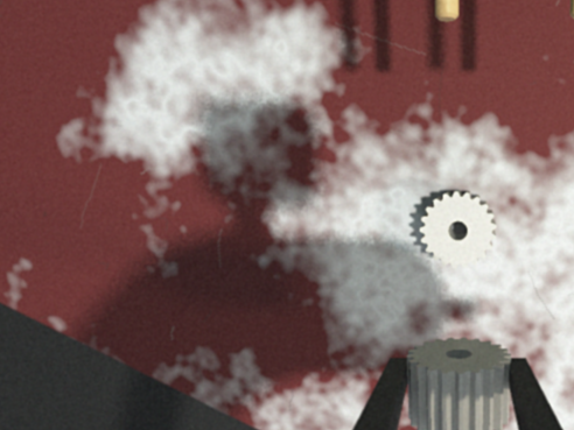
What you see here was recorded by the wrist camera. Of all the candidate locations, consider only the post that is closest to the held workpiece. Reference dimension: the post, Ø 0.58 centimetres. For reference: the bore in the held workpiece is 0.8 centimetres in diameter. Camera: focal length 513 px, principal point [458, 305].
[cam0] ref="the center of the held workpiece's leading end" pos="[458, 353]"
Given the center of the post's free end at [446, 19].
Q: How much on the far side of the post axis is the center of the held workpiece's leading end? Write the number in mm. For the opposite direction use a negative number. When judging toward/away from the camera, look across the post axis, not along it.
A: 0
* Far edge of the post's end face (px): [446, 21]
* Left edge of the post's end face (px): [438, 19]
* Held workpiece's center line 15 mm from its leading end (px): [458, 400]
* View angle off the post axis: 75.8 degrees
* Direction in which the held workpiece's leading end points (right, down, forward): [0.00, -0.97, -0.26]
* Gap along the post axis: 90 mm
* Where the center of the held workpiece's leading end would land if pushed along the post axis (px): [458, 18]
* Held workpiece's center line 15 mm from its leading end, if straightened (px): [458, 400]
